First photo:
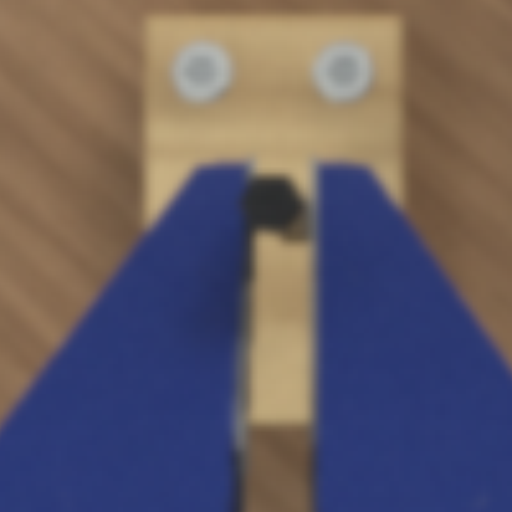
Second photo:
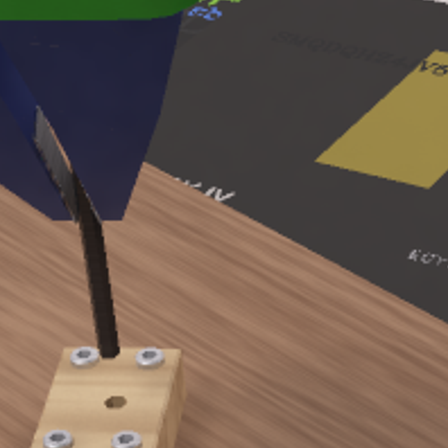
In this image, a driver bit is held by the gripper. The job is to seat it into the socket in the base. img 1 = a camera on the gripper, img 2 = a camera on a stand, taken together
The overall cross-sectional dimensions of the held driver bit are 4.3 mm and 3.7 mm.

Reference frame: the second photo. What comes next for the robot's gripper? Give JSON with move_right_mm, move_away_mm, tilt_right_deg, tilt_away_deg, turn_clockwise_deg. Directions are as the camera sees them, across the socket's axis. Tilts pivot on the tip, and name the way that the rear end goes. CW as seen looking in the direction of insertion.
{"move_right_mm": -0.1, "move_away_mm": -0.3, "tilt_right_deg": 0, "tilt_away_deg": 0, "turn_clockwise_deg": 0}
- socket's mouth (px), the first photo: (294, 219)
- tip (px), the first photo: (293, 215)
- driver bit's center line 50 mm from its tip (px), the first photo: (276, 206)
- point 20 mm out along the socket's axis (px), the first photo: (291, 217)
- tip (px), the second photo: (109, 354)
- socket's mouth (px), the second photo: (115, 402)
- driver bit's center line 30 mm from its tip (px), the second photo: (89, 220)
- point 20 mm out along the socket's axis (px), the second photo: (104, 317)
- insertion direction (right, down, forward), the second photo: [0.07, 0.75, 0.66]
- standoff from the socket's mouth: 11.3 mm
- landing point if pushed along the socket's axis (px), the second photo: (116, 401)
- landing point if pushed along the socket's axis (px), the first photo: (295, 216)
